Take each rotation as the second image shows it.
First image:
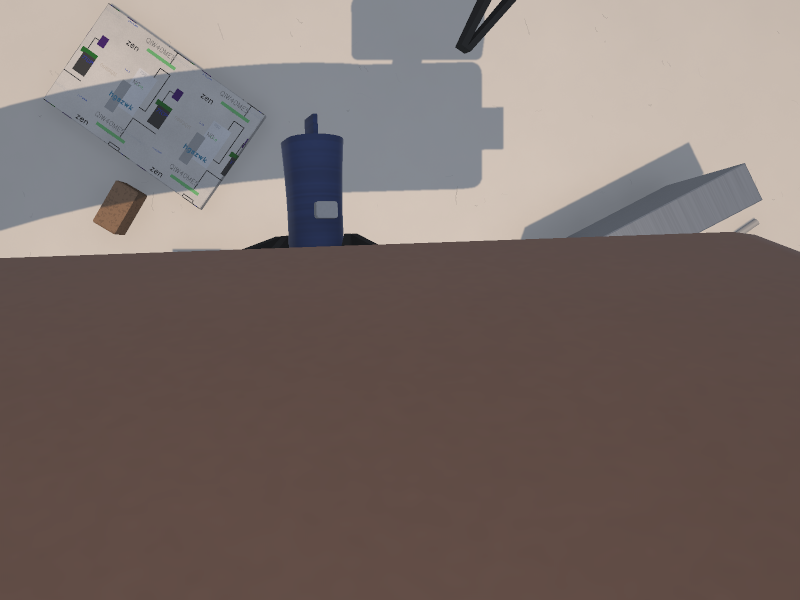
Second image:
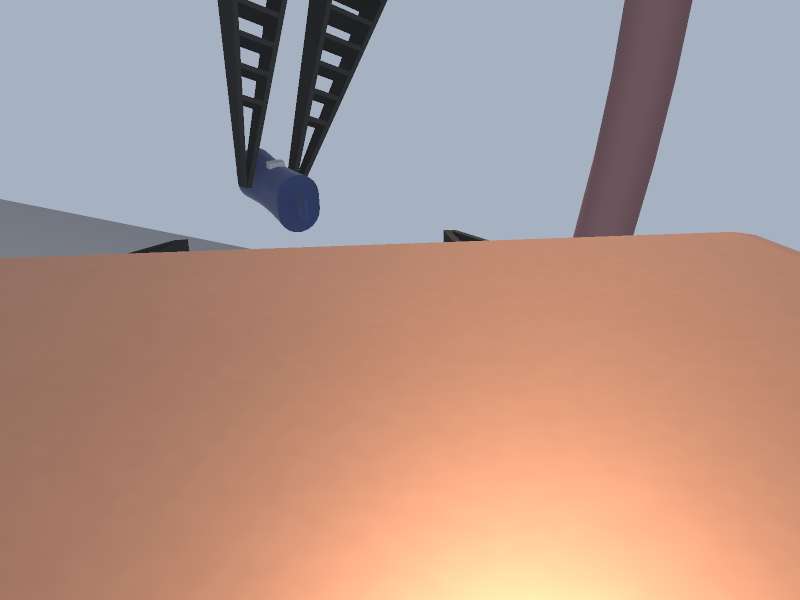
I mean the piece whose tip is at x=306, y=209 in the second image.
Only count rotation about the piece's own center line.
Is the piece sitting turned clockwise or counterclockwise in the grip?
Counterclockwise

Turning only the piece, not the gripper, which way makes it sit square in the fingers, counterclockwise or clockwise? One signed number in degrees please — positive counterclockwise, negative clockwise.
-23

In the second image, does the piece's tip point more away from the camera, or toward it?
Toward
